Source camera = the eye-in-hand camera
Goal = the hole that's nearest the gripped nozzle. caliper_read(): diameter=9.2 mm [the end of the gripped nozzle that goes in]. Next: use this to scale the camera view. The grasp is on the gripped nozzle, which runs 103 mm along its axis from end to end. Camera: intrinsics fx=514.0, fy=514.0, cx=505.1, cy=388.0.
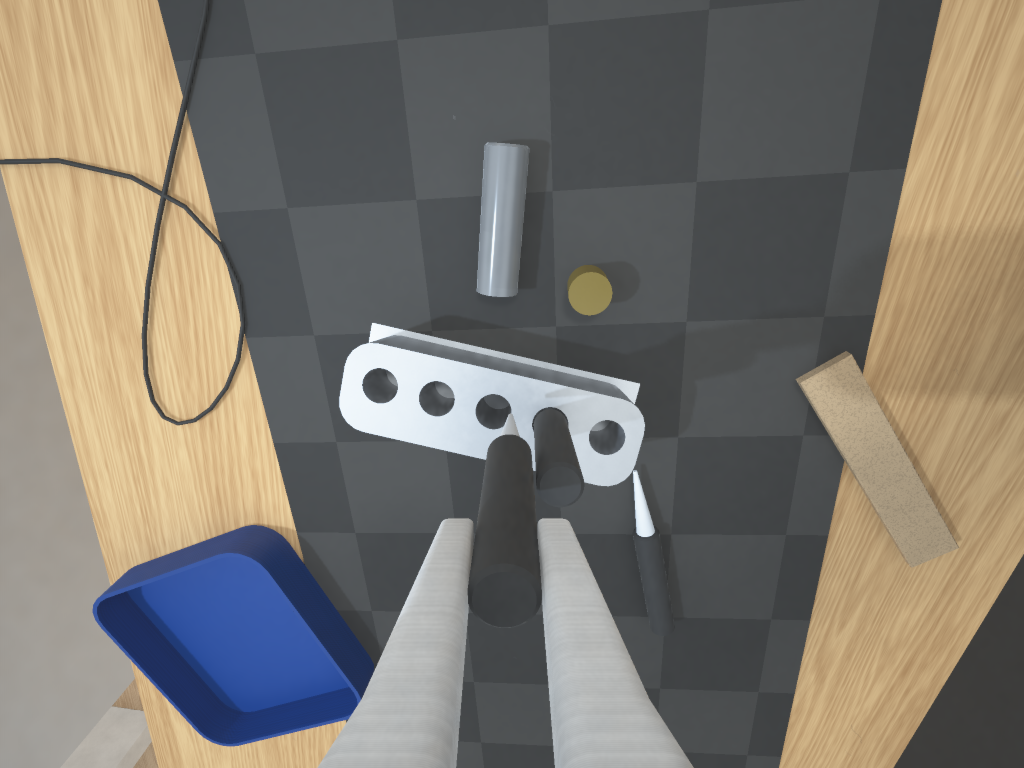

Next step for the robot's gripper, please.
Swing the gripped nozzle's tail end 5° up in the image, pivoting on its tip. Move the gripped nozzle 0.0075 m left and 0.0026 m down in the image. Then push it straight in.
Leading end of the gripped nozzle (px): (510, 416)
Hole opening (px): (493, 411)
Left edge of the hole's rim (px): (475, 411)
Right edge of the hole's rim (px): (511, 411)
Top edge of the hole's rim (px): (493, 394)
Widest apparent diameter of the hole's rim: 36 px
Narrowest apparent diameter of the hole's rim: 35 px
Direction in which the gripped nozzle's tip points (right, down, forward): [0.02, -0.26, 0.96]
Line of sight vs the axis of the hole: 14°
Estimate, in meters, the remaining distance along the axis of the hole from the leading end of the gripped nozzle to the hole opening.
Unclear when looking along the axis: probably 0.0060 to 0.0280 m. A look from the side would help.
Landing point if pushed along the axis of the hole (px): (512, 405)
